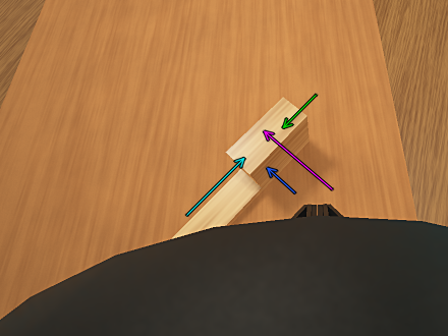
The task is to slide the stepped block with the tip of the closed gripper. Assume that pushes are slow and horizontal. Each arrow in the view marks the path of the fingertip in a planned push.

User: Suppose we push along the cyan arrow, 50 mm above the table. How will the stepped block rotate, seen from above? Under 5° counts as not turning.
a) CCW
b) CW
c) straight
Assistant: c
